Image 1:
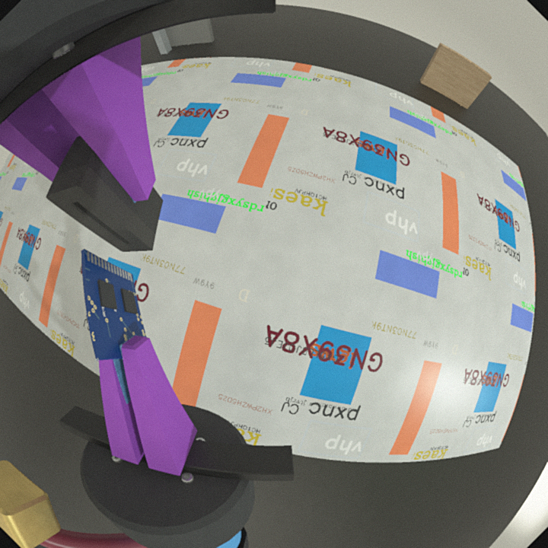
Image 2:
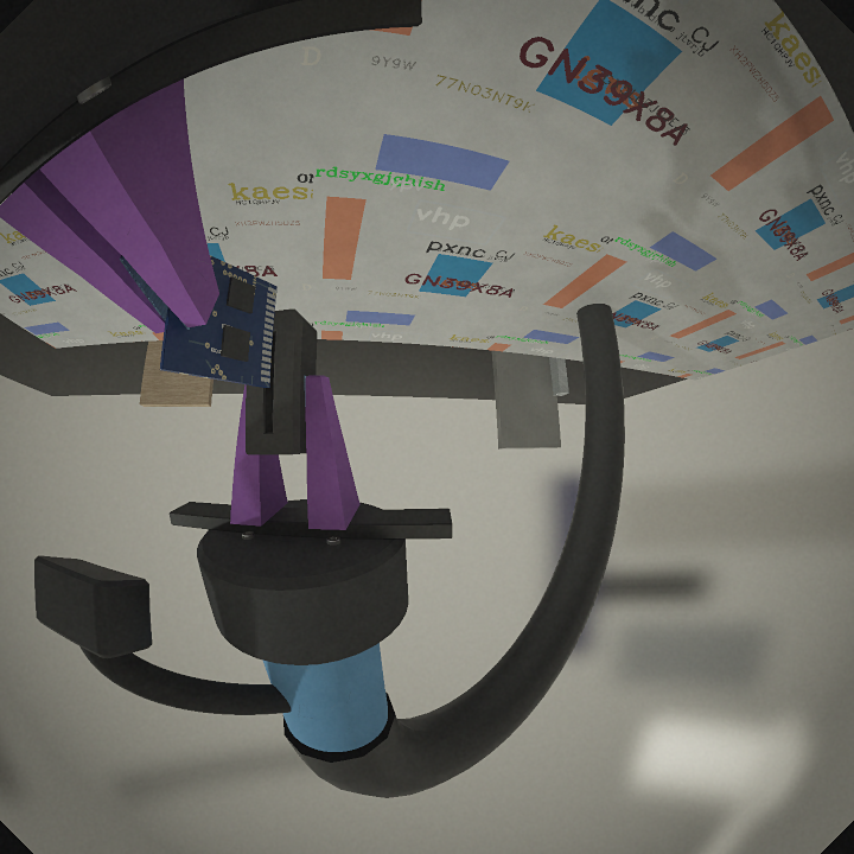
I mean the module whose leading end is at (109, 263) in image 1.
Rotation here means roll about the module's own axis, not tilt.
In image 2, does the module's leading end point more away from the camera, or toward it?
away
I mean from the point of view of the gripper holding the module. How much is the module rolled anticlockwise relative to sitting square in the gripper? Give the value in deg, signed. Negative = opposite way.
0
